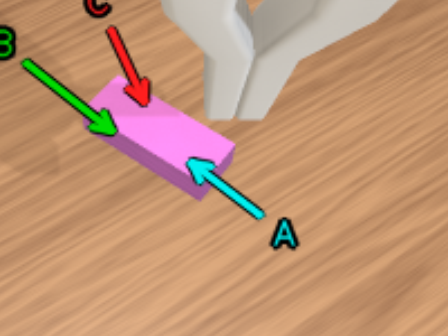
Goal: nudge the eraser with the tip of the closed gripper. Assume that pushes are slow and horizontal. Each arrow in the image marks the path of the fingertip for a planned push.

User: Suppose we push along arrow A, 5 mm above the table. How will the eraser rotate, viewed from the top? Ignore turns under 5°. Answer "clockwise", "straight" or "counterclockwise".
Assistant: straight

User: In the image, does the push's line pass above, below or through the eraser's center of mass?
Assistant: Through it

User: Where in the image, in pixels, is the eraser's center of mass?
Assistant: (157, 136)

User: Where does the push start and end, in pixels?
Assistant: From (260, 215) to (191, 162)
